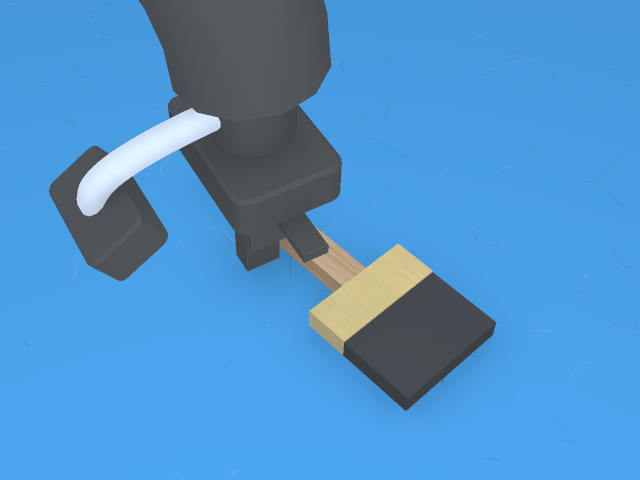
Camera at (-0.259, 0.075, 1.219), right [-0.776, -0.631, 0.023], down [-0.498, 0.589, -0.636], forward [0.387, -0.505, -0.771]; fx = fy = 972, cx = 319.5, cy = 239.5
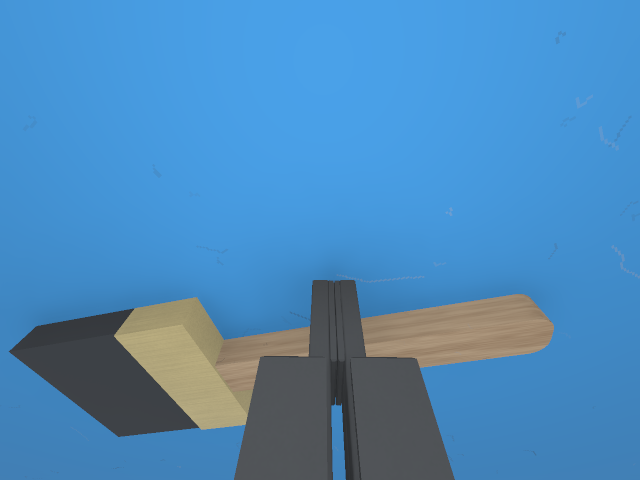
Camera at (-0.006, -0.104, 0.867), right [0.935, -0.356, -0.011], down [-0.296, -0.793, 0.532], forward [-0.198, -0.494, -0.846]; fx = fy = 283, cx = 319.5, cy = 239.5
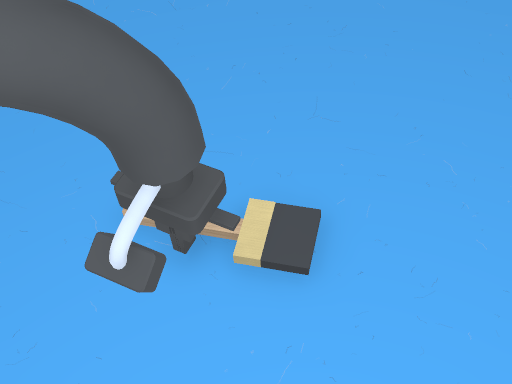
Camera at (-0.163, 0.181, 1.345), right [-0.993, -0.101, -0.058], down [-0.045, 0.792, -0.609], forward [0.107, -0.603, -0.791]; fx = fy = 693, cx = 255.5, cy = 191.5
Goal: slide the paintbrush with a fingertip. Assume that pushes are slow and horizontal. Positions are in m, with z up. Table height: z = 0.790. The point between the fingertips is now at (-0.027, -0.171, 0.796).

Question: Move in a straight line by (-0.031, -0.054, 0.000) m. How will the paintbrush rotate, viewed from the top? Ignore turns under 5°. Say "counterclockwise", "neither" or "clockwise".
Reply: clockwise
